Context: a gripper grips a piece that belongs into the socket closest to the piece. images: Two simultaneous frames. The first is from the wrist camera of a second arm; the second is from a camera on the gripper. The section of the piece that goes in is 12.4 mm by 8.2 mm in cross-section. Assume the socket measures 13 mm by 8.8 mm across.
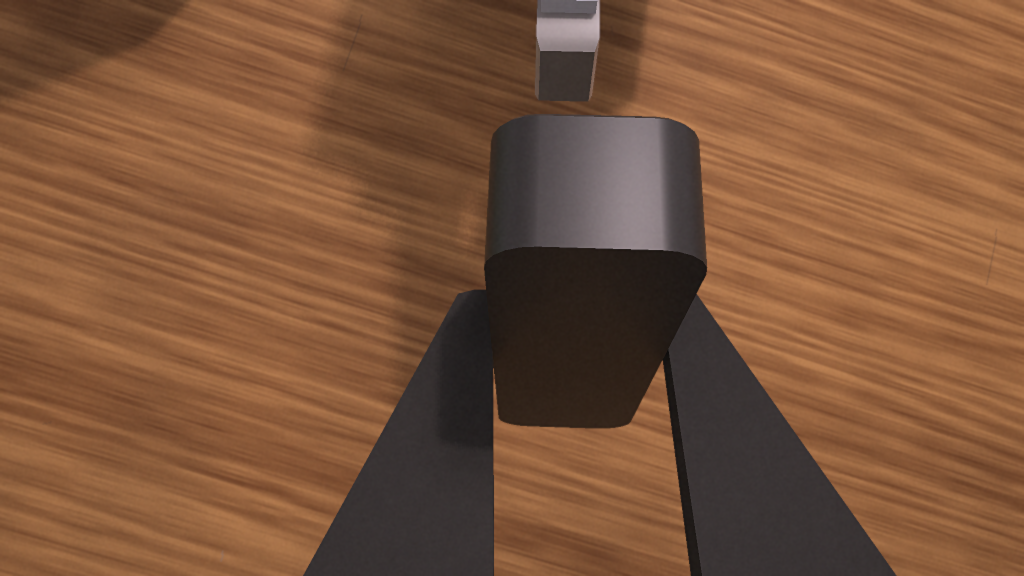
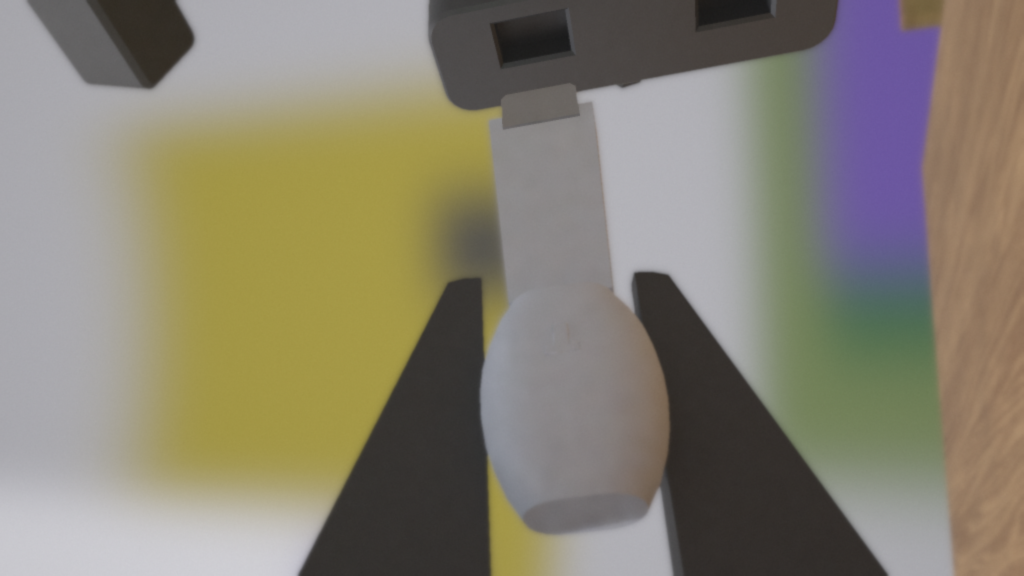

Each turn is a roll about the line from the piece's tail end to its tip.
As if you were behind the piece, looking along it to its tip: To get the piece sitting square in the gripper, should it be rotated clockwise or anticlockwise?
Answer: Clockwise
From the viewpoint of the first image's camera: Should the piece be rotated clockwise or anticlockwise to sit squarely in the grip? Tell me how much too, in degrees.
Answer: Anticlockwise, 10.8°
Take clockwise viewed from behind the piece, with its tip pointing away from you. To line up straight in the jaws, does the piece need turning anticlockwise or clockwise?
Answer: Clockwise
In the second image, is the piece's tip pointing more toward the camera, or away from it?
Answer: Away
